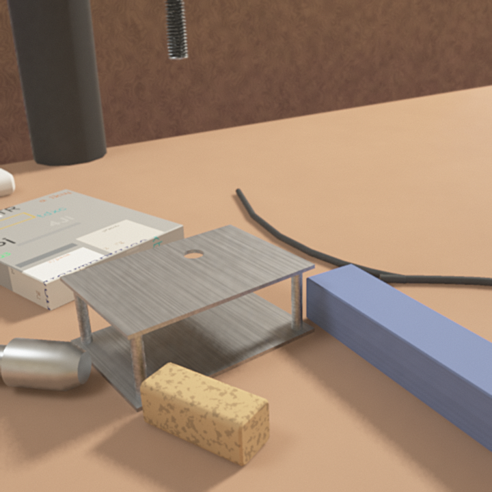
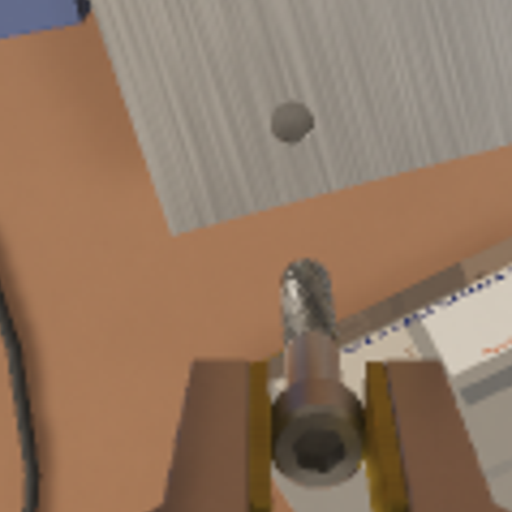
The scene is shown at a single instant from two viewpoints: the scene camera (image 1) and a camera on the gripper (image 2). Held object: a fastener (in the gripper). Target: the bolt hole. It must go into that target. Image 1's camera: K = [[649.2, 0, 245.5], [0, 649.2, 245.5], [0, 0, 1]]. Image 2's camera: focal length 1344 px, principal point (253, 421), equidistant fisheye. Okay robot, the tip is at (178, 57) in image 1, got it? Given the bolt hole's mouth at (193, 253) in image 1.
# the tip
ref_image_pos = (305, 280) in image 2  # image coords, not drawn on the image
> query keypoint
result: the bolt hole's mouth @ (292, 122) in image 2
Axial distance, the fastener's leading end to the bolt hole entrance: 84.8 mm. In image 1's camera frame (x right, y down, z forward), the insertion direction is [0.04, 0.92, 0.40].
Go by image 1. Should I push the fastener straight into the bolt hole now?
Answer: Yes. It's lined up and straight, so guide it straight in.

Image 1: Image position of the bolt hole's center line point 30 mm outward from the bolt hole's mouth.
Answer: (188, 189)

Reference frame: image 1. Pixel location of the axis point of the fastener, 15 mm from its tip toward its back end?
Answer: (175, 17)

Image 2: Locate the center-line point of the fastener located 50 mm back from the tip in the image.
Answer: (318, 440)

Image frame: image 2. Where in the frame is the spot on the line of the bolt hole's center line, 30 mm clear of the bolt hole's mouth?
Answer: (296, 167)

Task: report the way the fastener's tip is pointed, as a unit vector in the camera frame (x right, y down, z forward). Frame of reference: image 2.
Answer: [0.00, -0.50, 0.87]

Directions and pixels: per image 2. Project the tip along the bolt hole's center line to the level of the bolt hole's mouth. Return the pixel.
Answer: (292, 123)

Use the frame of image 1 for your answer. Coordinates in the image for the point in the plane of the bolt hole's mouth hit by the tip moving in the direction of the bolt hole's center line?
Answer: (193, 253)

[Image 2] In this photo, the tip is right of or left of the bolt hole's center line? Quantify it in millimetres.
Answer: 0.0 mm
